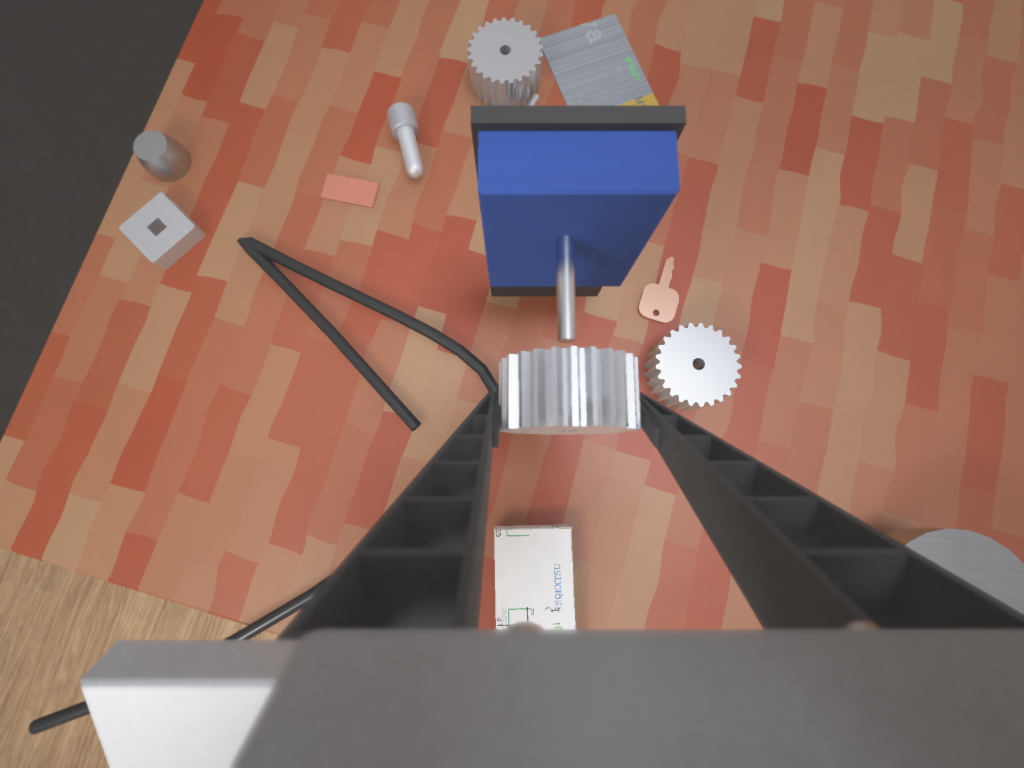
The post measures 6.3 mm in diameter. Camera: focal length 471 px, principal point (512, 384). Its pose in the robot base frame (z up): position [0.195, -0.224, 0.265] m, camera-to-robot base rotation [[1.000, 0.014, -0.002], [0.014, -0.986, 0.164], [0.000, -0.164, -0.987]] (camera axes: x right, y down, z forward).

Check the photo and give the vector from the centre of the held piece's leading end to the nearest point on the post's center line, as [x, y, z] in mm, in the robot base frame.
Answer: [0.0, 0.0, 0.2]

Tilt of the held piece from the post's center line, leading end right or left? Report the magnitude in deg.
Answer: 0°

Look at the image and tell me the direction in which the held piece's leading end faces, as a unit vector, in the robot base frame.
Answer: [-0.01, 1.00, 0.00]

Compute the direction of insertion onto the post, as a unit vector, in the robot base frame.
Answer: [-0.01, 1.00, 0.00]
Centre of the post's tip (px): (566, 340)
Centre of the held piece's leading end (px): (567, 362)
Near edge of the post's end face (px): (566, 338)
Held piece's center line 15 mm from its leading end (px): (568, 407)
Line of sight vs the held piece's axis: 78°
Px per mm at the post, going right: 3.0
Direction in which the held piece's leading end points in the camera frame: [0.00, -0.99, 0.16]
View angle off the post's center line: 75°
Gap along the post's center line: 7.3 mm
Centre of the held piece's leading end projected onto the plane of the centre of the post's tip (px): (566, 341)
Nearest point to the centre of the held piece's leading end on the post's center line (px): (567, 362)
